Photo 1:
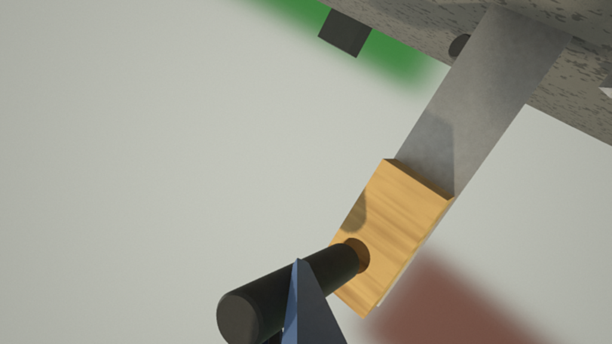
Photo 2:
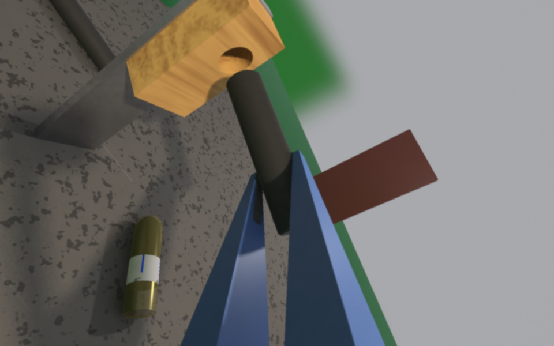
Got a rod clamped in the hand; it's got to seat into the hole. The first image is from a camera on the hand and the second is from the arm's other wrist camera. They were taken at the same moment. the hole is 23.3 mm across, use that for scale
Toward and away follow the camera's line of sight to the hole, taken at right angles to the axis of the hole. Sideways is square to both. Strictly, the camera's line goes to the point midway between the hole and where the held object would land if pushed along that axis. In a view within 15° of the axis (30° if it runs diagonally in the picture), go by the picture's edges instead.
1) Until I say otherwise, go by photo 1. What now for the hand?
It's lined up and straight, so slide it straight in.
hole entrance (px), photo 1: (352, 256)
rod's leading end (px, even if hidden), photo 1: (342, 261)
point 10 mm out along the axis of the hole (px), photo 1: (346, 259)
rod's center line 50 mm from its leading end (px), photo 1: (300, 285)
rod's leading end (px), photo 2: (243, 80)
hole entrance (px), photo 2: (235, 61)
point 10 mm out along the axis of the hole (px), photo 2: (240, 73)
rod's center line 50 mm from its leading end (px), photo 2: (269, 150)
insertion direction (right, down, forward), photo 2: [-0.34, -0.89, 0.30]
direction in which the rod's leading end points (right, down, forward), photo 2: [-0.33, -0.89, 0.30]
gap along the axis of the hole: 15.6 mm
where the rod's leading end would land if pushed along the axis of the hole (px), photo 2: (235, 61)
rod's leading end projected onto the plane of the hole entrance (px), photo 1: (352, 255)
